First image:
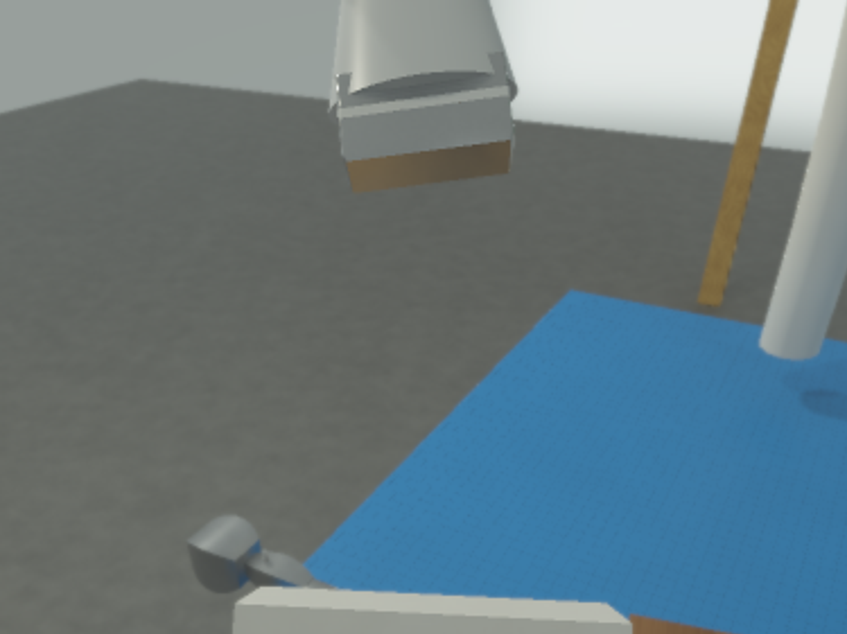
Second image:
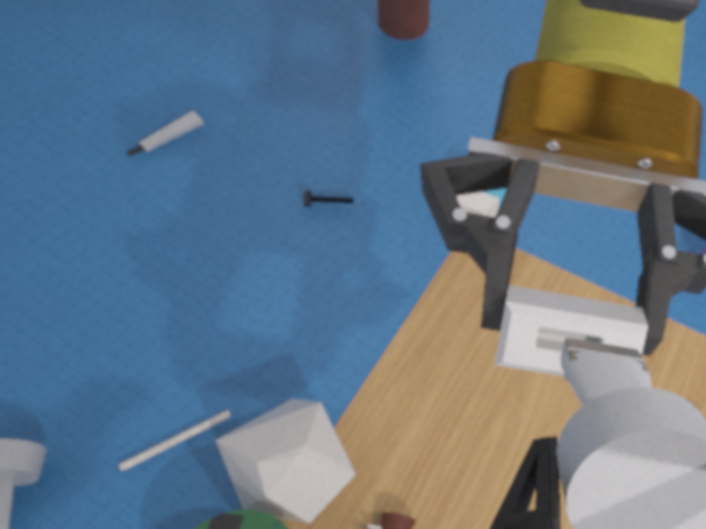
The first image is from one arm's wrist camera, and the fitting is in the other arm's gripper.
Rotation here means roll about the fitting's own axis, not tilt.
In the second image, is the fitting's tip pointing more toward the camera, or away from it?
Away
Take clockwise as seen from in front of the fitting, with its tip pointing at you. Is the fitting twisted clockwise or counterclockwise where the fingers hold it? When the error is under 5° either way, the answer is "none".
Counterclockwise
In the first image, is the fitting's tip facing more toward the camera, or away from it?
Toward
